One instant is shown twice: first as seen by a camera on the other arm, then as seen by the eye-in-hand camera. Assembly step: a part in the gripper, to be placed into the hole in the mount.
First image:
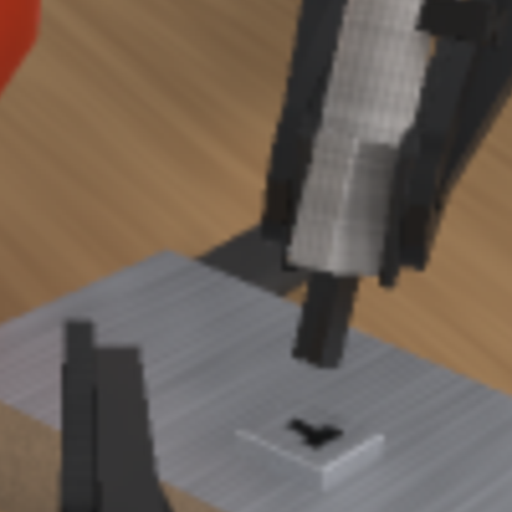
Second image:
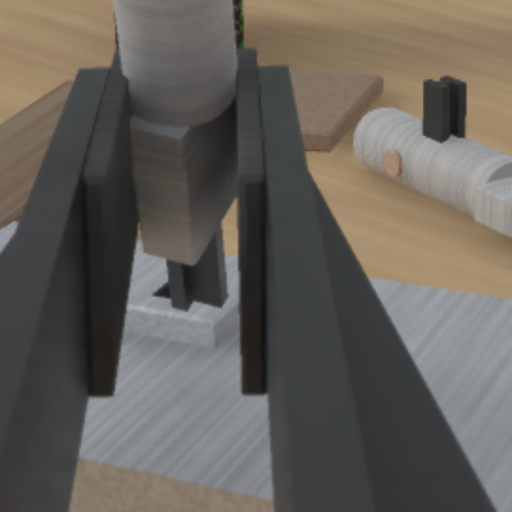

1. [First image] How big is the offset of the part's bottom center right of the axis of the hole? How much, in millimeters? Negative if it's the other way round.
-1.0

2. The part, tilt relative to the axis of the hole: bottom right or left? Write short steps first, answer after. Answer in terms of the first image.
Bottom at (311, 363)
30 mm back along its center line: (366, 122)
If it were straight, that would be at (345, 137)
The difference has a component of 18.8 px right
At about 8.45 px/mm, that's 18.8 / 8.45 = 2.2 mm
Its top leans asin(2.2 / 30) = 4° that way, so its bottom points left
Final answer: Left

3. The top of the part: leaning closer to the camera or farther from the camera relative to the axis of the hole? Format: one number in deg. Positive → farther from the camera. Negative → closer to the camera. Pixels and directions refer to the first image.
21

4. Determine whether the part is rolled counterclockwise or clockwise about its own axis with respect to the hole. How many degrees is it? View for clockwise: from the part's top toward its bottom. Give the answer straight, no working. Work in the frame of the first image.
Counterclockwise, 1 degree

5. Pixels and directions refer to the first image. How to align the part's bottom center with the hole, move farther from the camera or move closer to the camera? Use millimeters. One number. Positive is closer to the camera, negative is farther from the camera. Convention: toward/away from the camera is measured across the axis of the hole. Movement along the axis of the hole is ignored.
10.8

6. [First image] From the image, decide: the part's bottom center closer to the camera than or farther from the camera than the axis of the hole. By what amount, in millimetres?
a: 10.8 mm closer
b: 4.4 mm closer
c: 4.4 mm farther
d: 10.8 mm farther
d
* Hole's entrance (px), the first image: (310, 431)
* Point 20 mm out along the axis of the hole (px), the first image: (332, 281)
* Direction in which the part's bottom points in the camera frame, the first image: [-0.21, 0.97, 0.13]
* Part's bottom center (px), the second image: (203, 298)
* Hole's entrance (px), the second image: (187, 289)
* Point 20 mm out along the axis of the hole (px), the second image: (181, 120)
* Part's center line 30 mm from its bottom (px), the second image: (180, 74)
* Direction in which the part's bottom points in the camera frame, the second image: [0.06, 0.79, 0.61]
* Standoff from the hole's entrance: 3.6 mm
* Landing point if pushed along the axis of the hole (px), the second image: (204, 329)
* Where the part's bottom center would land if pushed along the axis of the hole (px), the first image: (307, 388)

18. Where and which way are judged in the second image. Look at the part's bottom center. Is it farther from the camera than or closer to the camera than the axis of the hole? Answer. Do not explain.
Closer

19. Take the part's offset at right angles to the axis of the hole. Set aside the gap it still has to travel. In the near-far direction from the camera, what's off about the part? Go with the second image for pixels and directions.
It's too near the camera.
